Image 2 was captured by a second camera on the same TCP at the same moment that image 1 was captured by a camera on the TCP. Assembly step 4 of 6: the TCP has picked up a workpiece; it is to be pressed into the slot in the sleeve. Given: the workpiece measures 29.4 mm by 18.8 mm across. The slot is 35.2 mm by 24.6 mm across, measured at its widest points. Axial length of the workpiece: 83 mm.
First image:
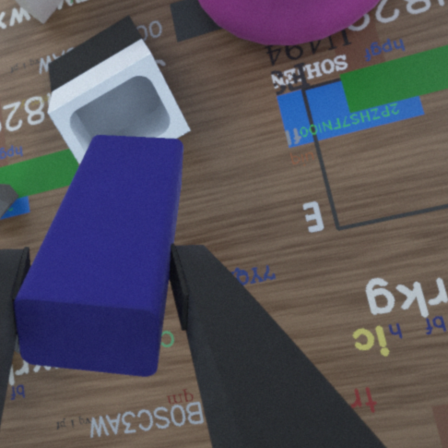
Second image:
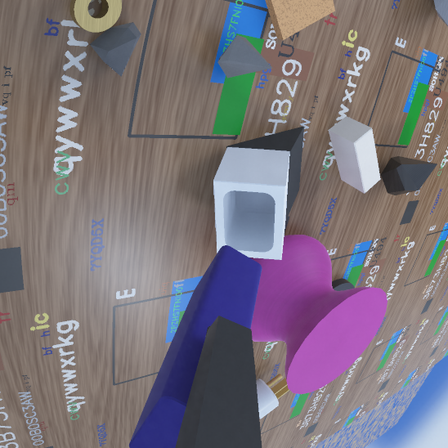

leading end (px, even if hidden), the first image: (136, 163)
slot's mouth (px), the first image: (119, 122)
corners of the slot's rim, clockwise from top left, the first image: (63, 117), (145, 69), (175, 126), (96, 170)
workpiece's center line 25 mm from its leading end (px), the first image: (125, 200)
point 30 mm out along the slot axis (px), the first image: (124, 145)
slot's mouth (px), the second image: (248, 222)
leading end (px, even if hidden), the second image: (226, 280)
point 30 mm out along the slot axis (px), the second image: (240, 263)
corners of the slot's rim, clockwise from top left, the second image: (222, 189), (275, 193), (273, 253), (225, 249)
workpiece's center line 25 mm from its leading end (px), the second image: (215, 314)
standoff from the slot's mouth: 40.0 mm
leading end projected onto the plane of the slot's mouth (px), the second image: (240, 224)
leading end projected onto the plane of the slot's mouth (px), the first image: (128, 129)

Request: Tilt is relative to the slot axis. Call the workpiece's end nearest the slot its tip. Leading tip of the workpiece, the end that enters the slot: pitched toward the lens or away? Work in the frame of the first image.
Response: Toward the lens

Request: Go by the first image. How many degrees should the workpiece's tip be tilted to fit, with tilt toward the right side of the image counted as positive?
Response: -13°

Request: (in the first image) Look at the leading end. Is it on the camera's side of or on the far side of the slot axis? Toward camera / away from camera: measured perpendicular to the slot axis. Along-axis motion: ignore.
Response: far side

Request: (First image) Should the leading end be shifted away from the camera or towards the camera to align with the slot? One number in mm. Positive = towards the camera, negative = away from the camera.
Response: +3.5

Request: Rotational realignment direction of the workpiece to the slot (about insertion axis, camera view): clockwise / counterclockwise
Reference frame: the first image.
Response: counterclockwise

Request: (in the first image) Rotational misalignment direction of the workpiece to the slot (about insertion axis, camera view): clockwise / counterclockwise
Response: clockwise

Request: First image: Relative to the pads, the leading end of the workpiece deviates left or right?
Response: right

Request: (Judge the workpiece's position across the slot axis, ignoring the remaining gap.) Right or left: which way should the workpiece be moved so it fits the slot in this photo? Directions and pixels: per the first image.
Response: left

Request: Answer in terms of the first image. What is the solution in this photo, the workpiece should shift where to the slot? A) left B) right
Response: A
